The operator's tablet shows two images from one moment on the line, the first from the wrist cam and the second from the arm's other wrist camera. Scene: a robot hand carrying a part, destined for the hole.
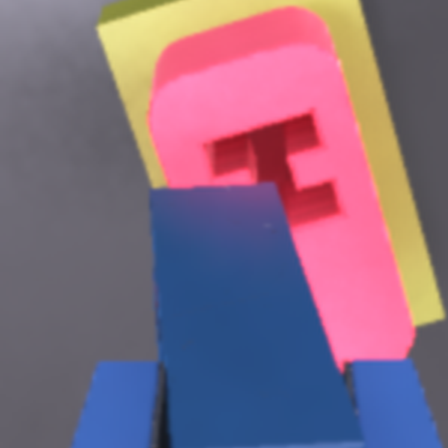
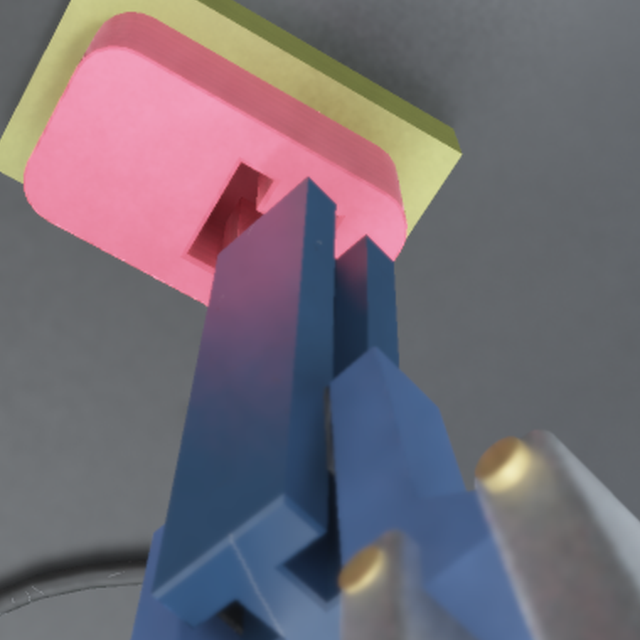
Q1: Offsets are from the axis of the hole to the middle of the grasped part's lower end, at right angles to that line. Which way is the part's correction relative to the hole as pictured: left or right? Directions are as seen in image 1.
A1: Right

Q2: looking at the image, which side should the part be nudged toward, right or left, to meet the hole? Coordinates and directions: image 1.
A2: right

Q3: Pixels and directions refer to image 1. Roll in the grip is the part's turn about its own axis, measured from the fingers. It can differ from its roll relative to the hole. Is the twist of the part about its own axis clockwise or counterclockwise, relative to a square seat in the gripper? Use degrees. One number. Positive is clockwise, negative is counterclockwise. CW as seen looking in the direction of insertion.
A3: 0

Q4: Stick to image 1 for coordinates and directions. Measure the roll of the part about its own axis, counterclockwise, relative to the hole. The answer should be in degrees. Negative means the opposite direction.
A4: -16

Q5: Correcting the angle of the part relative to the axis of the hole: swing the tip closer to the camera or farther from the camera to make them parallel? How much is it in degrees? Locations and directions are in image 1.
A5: 1° closer

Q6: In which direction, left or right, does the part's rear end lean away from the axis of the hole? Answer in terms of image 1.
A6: Right

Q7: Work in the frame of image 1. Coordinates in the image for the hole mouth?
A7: [273, 180]

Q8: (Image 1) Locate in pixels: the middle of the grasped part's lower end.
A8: [213, 242]

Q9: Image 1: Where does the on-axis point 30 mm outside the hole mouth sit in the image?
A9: [280, 247]

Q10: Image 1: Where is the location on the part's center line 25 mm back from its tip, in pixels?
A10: [225, 305]

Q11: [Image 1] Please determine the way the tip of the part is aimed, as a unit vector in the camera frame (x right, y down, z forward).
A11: [-0.08, -0.39, 0.92]

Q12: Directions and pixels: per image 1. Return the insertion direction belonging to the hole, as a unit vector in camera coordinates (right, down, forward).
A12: [-0.01, -0.41, 0.91]

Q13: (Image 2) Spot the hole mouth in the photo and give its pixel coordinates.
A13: [262, 236]

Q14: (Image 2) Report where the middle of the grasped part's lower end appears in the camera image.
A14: [305, 256]

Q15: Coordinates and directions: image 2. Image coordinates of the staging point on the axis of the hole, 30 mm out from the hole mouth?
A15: [257, 305]

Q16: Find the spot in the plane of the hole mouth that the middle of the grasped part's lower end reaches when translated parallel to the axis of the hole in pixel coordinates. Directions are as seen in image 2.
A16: [305, 197]

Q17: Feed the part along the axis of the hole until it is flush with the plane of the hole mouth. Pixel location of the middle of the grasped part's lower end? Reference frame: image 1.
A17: [213, 182]

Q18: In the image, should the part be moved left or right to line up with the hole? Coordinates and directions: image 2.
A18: Left
